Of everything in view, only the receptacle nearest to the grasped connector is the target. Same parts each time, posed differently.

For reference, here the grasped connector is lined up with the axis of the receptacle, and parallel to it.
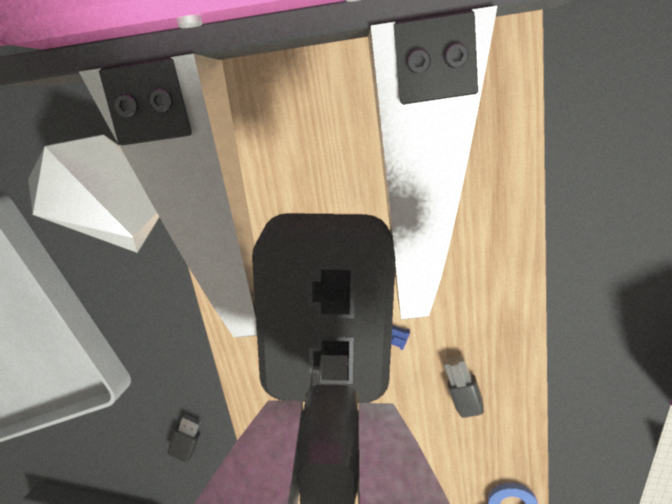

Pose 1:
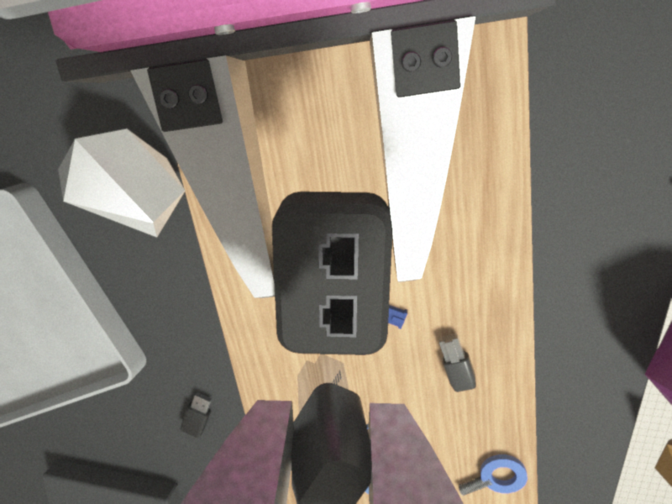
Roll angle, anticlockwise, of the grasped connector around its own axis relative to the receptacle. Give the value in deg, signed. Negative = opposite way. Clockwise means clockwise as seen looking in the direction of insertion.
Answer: -29

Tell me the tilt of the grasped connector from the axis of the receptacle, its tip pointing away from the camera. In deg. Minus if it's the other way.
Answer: 1

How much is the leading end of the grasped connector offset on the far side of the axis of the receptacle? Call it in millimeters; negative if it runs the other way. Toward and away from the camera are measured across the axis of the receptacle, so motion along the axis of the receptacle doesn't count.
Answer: 0.4

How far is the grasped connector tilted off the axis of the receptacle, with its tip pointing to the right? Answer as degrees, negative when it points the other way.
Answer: -7
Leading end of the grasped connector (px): (321, 375)
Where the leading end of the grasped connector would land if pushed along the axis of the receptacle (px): (327, 316)
